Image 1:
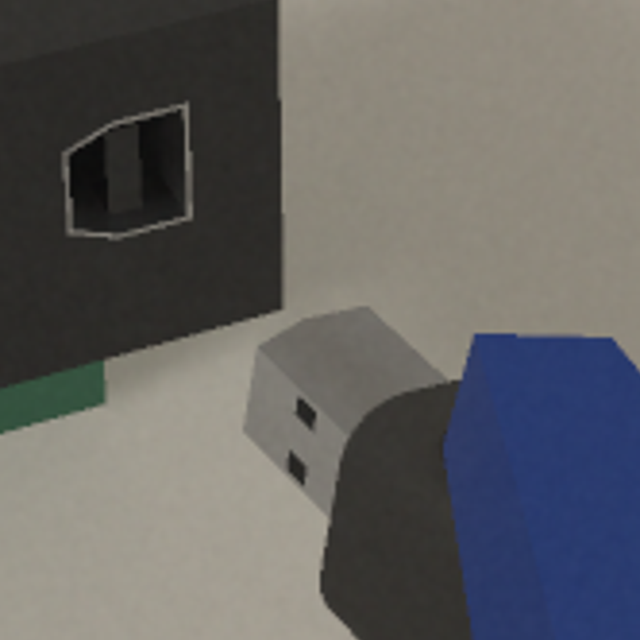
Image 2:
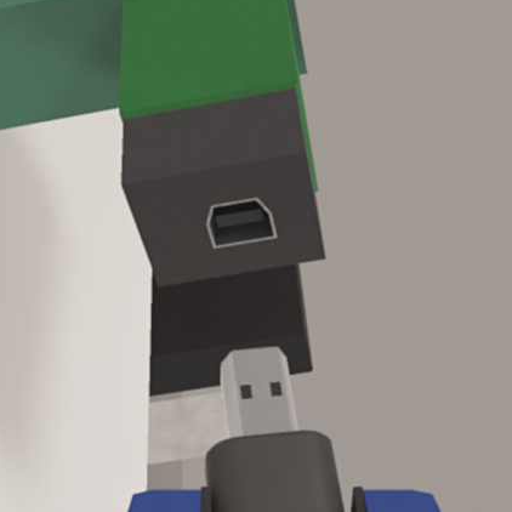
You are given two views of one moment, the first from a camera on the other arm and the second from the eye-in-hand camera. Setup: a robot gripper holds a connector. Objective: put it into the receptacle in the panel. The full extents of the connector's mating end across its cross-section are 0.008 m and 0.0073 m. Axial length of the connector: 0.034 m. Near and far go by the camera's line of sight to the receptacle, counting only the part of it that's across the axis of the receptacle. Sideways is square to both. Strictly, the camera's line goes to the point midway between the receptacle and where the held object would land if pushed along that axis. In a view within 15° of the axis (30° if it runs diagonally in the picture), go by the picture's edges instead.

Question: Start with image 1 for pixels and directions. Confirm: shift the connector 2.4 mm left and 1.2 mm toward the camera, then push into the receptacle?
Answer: No. Swing the connector's rear end 10° left, pivoting on its tip. Turn it 12° counterclockwise, as seen from its rear end. Then make that move, and guide it straight in.
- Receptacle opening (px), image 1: (127, 177)
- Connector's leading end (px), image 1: (301, 374)
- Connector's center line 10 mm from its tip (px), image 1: (398, 469)
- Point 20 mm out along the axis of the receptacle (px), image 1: (249, 371)
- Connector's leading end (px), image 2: (253, 361)
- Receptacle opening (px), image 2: (239, 222)
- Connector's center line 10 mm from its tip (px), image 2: (264, 437)
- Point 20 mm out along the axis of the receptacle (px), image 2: (249, 340)
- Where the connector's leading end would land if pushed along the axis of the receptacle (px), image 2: (242, 235)
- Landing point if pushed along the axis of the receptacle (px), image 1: (168, 168)
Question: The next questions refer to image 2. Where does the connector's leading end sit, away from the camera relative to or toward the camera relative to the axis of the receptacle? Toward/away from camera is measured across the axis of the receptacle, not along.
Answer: Away
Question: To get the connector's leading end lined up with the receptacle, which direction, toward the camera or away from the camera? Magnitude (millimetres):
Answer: 2.6 mm toward
